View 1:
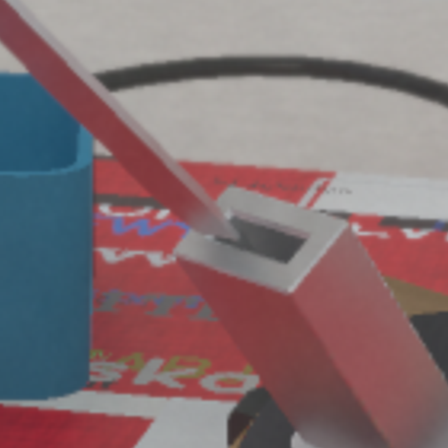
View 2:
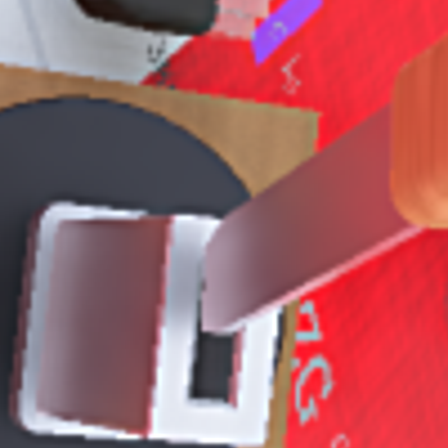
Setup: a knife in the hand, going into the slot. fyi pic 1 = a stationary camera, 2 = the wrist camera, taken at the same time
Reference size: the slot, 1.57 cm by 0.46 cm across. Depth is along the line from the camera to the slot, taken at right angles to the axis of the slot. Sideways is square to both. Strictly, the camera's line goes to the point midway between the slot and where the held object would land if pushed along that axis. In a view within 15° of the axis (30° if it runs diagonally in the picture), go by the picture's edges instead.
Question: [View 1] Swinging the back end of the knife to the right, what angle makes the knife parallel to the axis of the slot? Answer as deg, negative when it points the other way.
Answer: 9

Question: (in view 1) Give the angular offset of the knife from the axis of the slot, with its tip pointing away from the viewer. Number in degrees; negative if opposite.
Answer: -6

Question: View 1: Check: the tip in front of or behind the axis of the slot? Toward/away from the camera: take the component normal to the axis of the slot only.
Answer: Behind

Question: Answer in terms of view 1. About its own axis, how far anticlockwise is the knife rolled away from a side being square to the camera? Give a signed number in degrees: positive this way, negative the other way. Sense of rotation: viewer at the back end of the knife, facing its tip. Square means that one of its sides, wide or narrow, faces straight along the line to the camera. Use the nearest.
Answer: 21

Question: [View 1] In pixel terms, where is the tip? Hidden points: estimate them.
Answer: (218, 234)

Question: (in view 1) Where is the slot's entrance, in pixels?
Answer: (257, 236)

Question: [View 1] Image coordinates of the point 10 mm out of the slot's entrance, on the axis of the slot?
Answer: (225, 187)

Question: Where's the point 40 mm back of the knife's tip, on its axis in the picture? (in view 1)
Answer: (33, 46)

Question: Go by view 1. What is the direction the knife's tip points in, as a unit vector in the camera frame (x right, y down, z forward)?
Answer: [0.58, 0.62, 0.52]

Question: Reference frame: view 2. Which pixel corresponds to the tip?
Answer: (205, 288)

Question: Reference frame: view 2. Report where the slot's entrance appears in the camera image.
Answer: (219, 331)

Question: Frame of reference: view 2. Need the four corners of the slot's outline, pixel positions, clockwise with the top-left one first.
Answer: (207, 259), (246, 264), (231, 402), (191, 399)

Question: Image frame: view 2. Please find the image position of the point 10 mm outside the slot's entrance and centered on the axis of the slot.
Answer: (251, 333)

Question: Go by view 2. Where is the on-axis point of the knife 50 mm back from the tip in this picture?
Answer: (350, 199)

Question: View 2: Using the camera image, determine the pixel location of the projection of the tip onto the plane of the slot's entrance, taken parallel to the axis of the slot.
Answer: (200, 288)

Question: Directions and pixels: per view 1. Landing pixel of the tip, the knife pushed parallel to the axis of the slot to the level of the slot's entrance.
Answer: (224, 243)
